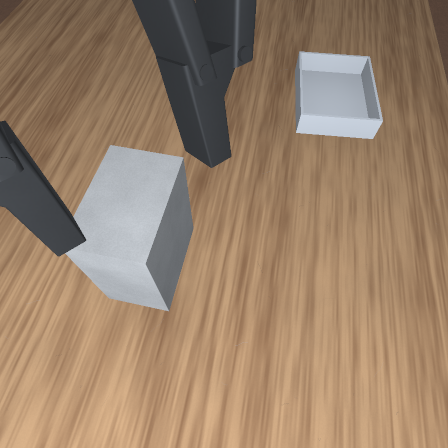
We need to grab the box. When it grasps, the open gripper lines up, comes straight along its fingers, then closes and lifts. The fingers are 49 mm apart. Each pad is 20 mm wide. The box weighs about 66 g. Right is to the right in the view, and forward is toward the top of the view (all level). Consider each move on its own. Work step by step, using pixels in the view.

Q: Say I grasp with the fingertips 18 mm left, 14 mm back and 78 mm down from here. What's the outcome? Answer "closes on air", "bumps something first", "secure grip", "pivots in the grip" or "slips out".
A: Open fingertips: (93, 323) and (172, 270)
Their height above the table: 57 mm
Way in: a finger hits the box at (145, 219).
Answer: bumps something first

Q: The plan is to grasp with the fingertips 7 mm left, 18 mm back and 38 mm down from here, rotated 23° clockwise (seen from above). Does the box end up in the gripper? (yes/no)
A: Open fingertips: (80, 287) and (193, 261)
Their height above the table: 97 mm
Way in: clear.
Between the pads: nothing. They close 24 mm to the side of it.
Answer: no
